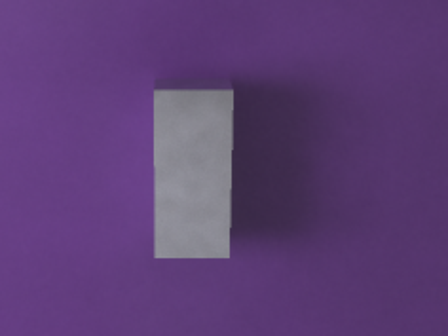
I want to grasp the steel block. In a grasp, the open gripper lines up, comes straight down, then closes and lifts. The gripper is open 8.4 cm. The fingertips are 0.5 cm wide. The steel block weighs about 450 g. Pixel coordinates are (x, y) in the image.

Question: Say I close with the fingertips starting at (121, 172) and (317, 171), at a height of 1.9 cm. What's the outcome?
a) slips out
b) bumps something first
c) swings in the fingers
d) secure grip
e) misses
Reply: d
